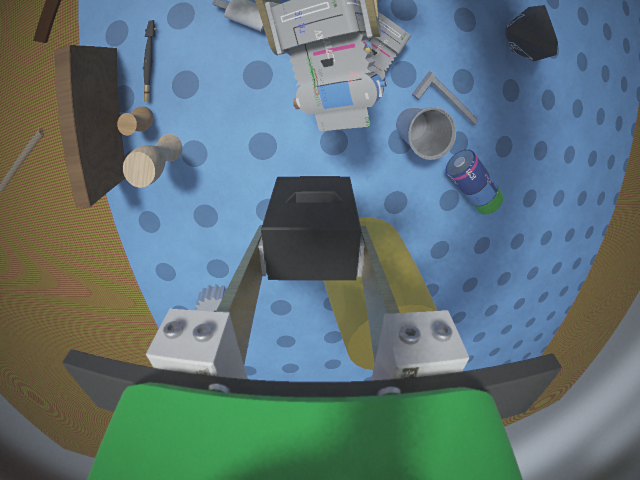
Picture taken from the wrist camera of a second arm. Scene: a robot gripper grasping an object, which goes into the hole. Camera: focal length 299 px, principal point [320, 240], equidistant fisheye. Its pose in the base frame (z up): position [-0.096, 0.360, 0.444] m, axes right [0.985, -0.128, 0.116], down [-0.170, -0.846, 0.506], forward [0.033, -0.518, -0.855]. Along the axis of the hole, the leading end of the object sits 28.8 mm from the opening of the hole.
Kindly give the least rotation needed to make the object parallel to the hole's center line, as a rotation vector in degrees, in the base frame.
[2, 1, -13]
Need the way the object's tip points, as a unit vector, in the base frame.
[0.11, -0.99, -0.05]
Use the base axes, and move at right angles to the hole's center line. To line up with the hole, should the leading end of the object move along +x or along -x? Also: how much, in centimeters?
-x, 1.5 cm
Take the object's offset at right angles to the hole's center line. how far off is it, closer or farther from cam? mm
farther, 13 mm
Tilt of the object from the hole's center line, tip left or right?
right
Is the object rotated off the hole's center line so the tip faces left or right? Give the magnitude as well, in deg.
right, 13.6°
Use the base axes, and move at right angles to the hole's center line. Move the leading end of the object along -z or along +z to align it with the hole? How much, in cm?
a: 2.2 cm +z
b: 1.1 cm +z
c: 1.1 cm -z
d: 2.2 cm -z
b
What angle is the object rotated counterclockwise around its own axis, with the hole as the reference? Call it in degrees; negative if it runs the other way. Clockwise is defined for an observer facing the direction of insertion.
-24.0
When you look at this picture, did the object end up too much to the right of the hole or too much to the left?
right
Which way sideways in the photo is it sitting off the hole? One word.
right
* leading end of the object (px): [347, 126]
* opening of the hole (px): [314, 196]
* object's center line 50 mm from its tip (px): [320, 14]
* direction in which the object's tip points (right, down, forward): [0.23, 0.80, 0.56]
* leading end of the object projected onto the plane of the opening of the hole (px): [344, 185]
